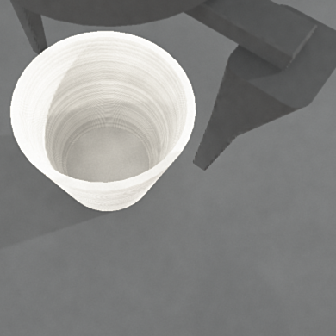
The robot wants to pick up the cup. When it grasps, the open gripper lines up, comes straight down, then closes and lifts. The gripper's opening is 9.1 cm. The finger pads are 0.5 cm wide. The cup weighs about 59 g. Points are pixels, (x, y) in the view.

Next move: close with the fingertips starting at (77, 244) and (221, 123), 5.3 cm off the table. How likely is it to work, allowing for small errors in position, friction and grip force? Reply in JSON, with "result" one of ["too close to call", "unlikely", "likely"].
{"result": "unlikely"}
